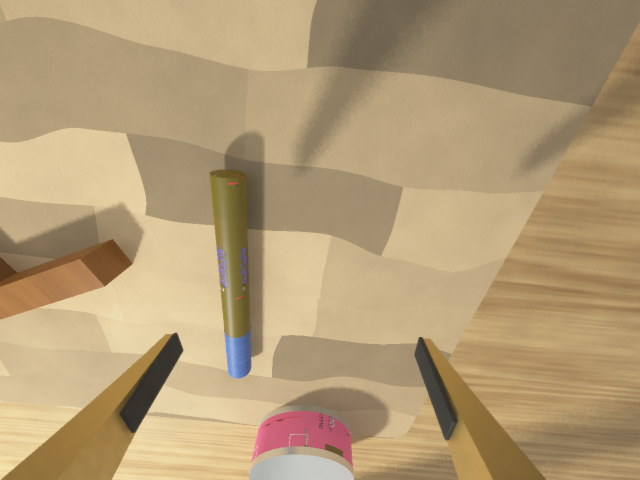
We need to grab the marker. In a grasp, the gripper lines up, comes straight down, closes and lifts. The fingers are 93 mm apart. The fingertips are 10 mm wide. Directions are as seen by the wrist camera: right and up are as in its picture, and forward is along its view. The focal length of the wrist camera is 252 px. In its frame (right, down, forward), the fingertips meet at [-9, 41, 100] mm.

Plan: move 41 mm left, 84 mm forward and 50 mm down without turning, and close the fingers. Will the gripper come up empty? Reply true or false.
false
